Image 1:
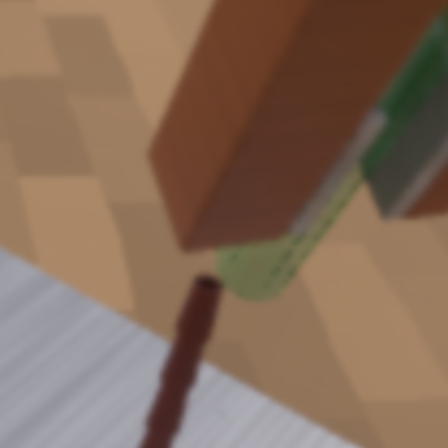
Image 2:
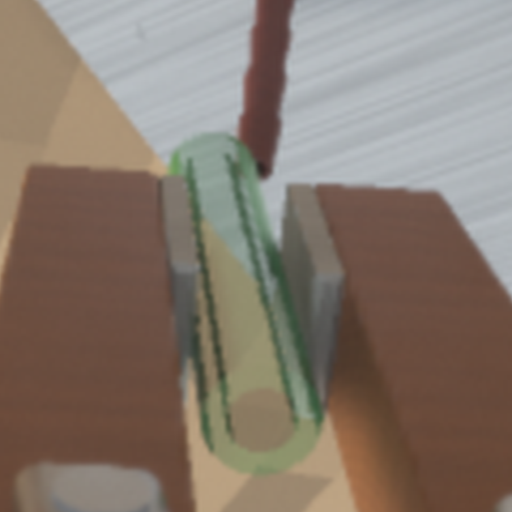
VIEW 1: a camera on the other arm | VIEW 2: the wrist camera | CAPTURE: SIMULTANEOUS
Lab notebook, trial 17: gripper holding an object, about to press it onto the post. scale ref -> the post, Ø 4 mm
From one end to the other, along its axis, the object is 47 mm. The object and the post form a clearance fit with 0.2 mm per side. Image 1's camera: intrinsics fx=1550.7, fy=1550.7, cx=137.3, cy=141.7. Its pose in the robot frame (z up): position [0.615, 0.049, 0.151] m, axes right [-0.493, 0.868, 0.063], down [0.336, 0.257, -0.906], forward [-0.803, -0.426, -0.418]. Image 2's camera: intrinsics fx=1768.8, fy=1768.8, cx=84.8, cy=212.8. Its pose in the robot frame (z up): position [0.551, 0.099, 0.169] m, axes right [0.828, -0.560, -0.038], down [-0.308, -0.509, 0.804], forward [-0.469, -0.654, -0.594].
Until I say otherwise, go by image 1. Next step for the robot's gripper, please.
Swing the object's rear end 9 degrees to the left and 24 degrees away from the viewer, pivoting on its leading end. Move the object 0.36 cm to the left and 0.15 cm toward the viewer. Then guide it straight on.
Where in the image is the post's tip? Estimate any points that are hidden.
x=208, y=283
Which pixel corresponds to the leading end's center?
x=250, y=269
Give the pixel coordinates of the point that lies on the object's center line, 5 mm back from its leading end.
x=267, y=245
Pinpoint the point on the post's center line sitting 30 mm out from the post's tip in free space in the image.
x=293, y=19
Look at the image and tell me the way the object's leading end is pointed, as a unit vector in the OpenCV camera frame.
[-0.27, 0.53, 0.80]
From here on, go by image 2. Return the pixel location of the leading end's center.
x=211, y=172
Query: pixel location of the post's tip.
x=254, y=169
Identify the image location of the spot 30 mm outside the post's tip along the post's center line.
x=223, y=436
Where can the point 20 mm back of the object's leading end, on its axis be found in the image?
x=228, y=258
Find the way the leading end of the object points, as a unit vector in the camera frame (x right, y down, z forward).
[0.00, -0.35, 0.94]
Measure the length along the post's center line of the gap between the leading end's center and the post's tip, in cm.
0.22
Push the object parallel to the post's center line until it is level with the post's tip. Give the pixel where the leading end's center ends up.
x=213, y=155
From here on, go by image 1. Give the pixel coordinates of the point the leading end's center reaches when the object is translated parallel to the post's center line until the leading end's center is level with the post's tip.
x=245, y=286
